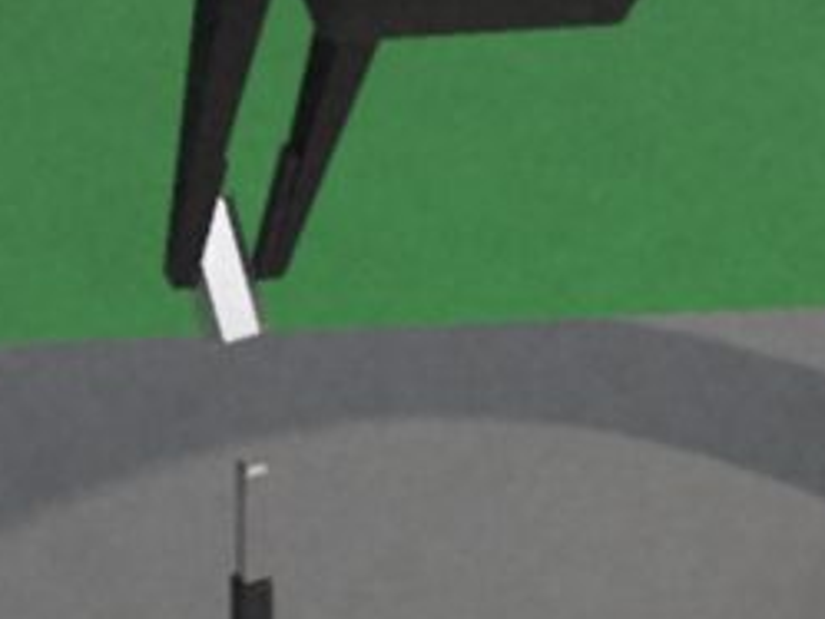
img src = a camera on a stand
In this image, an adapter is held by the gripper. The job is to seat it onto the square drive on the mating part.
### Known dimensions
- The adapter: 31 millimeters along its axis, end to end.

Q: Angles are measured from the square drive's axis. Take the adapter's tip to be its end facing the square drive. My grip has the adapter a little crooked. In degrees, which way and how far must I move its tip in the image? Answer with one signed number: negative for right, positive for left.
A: 16°

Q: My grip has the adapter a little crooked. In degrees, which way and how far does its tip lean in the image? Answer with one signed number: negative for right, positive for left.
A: -16°

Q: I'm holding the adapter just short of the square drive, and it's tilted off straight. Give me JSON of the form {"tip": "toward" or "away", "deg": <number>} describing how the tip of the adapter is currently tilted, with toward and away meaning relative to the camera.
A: {"tip": "toward", "deg": 24}

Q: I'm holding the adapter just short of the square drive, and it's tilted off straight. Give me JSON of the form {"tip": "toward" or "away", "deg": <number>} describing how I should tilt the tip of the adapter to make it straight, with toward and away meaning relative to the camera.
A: {"tip": "away", "deg": 24}

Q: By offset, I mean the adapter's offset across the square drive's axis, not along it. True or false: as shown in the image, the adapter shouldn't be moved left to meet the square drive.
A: True

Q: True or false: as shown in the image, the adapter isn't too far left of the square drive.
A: False

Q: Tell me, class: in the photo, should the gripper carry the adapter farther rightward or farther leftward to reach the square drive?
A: It should carry it farther rightward.
